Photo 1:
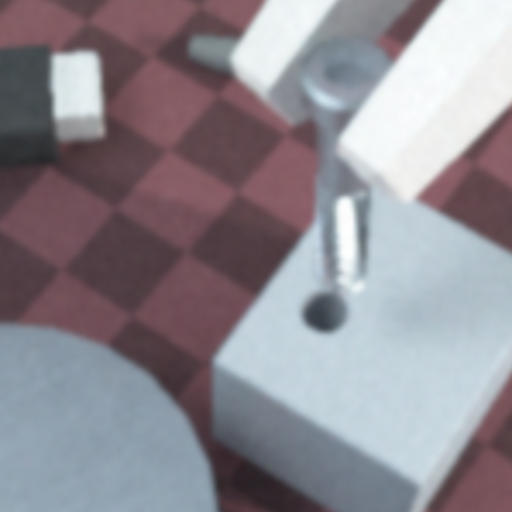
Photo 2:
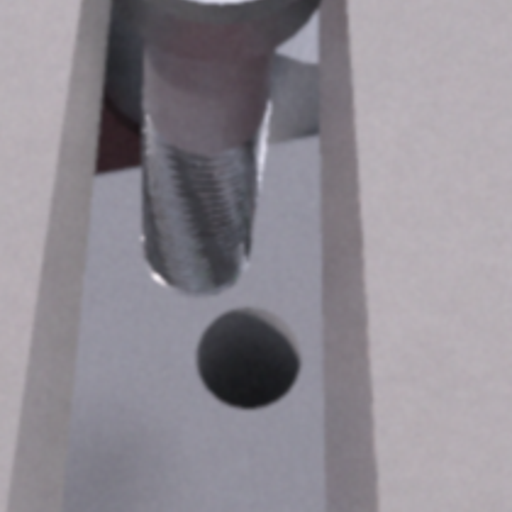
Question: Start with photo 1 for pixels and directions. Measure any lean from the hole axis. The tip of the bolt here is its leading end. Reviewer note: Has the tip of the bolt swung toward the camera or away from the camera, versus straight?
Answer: The tip has swung 3° toward the camera.
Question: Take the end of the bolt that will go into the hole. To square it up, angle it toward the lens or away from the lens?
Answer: Away from the lens
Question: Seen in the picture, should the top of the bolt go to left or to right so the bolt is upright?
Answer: right
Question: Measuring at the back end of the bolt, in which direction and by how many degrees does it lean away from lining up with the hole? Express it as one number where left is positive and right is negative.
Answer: +3°
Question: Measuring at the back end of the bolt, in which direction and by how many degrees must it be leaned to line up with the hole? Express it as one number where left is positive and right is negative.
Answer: -3°
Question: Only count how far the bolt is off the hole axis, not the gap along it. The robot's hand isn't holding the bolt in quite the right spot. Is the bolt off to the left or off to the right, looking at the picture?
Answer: It's off to the right.
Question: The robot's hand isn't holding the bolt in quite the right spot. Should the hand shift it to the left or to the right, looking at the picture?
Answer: It should shift it to the left.
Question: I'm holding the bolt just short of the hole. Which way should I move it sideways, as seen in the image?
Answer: Left.
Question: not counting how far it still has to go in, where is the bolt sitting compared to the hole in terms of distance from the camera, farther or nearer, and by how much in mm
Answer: nearer, 3.3 mm
